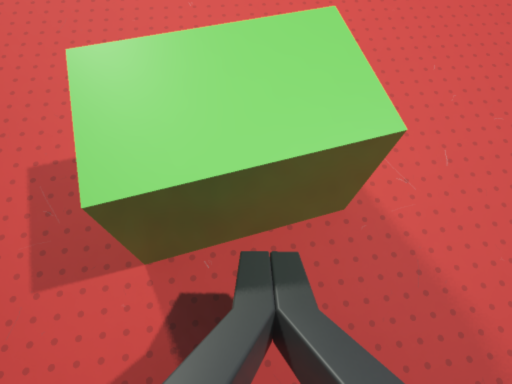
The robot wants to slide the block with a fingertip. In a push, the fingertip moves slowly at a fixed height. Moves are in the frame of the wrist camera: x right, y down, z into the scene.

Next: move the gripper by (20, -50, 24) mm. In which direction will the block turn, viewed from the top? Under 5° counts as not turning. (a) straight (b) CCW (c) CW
b
